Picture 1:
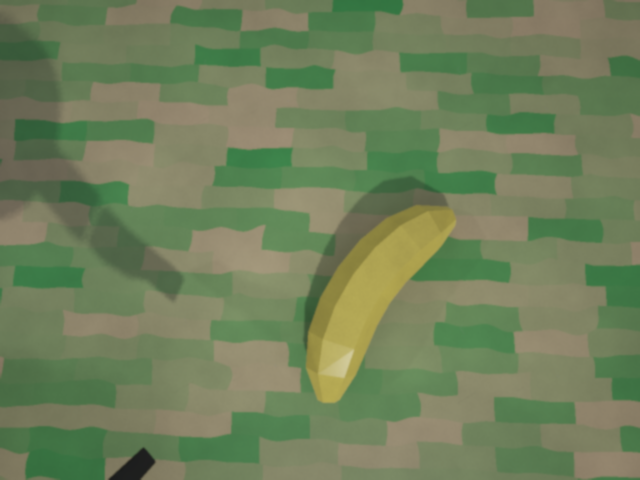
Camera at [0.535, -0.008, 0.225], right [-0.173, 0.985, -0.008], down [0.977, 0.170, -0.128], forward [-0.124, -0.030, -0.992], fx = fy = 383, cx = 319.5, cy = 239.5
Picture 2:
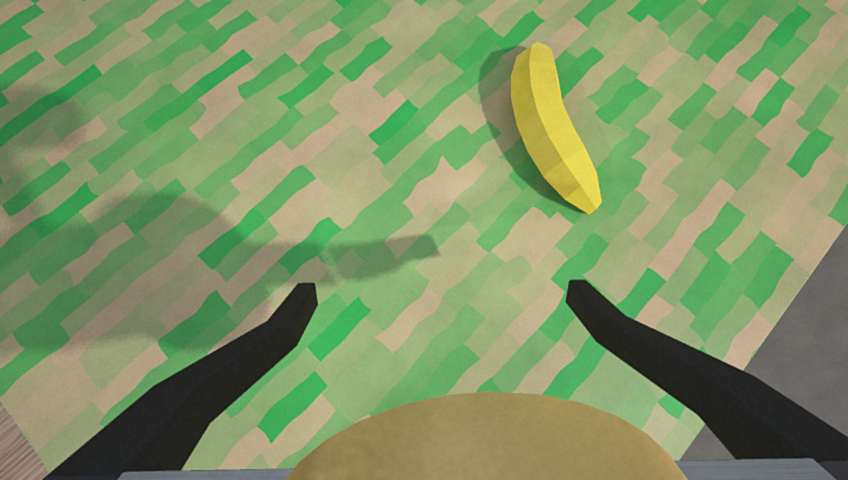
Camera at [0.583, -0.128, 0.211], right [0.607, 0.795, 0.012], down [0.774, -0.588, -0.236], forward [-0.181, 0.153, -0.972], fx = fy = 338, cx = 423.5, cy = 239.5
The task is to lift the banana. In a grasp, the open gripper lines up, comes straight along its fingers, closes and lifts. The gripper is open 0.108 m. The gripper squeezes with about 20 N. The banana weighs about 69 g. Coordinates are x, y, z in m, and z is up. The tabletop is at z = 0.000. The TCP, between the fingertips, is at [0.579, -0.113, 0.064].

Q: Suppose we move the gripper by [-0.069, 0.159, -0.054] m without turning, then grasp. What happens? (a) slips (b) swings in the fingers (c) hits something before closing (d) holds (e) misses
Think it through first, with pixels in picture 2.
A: Open fingertips: [478, 80] and [633, 80]
Their height above the table: 0.010 m
Way in: clear.
The fingers overlap it by 0.028 m from their tips.
Width at the pads: 0.035 m
Once gripped, the pads press on it about 15° from head-on.
Weight: about 69 g
Center of mass: [547, 120]
The pads can hold that.
Answer: d

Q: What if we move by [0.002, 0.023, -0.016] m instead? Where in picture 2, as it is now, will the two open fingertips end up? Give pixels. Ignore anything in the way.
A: [368, 270] and [590, 268]

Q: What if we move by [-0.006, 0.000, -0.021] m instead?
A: [322, 288] and [540, 285]

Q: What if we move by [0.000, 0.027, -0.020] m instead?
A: [374, 264] and [589, 262]
